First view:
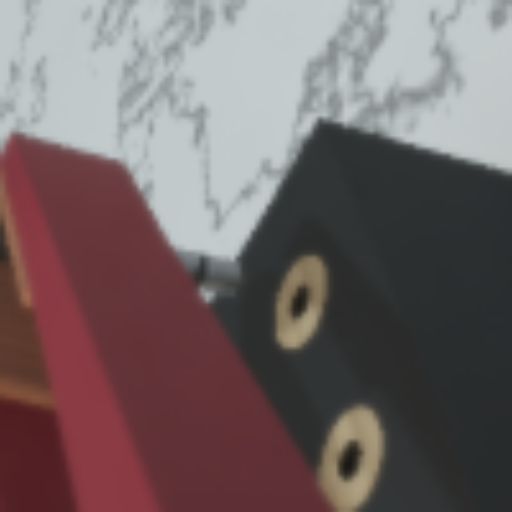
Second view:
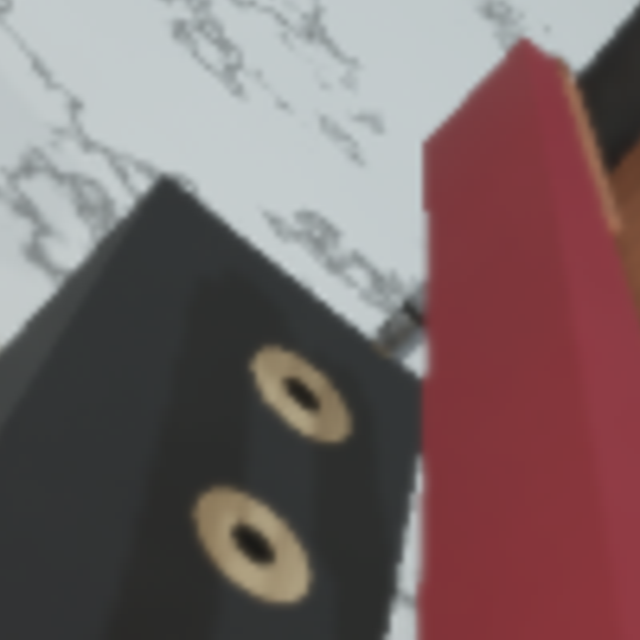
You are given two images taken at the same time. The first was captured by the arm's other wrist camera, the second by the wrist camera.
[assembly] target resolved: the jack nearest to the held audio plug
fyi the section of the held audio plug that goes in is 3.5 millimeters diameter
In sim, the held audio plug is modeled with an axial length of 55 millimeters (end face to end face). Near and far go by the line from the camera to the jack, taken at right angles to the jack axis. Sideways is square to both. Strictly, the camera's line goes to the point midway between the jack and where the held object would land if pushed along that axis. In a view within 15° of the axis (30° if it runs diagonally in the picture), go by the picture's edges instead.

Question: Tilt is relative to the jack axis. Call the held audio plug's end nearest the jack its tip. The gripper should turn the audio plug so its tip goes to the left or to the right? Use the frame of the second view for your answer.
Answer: So the tip goes to the left.

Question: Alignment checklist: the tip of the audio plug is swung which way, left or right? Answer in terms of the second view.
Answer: right

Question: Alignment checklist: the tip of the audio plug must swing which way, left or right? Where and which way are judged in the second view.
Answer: left

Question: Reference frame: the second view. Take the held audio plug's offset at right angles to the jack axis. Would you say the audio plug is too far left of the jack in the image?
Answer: No

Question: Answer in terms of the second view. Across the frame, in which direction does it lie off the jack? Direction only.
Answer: right

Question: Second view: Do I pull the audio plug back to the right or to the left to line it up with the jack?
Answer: left
